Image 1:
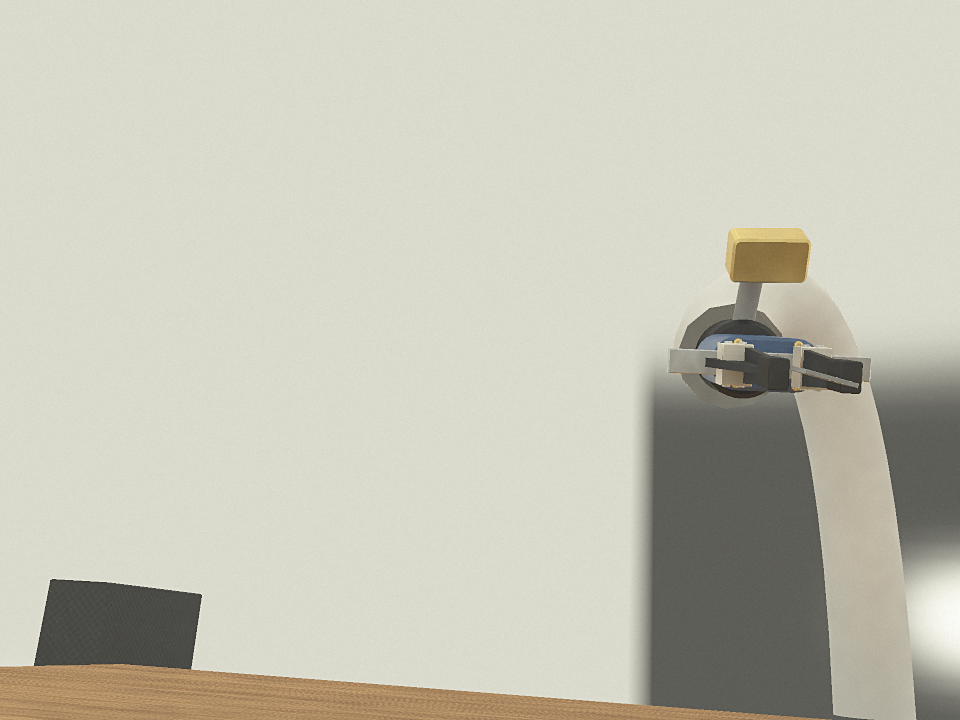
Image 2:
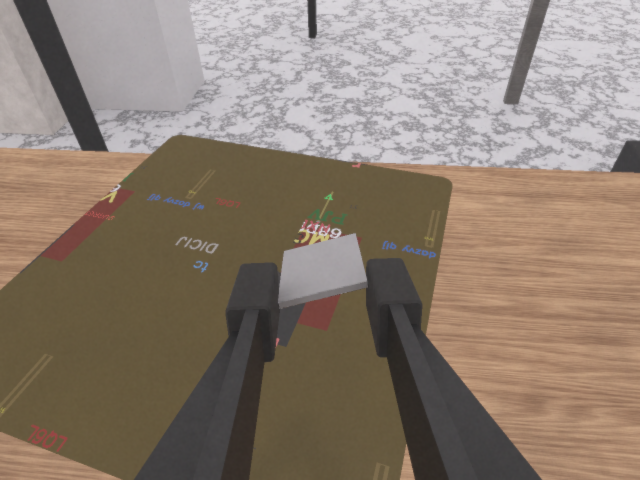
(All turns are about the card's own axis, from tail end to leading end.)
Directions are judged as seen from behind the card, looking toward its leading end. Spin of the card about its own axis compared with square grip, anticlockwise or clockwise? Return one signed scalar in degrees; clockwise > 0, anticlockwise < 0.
-13
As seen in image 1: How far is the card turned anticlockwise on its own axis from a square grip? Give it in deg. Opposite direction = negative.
-13
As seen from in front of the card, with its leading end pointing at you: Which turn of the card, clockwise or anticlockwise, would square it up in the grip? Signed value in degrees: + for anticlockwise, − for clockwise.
13
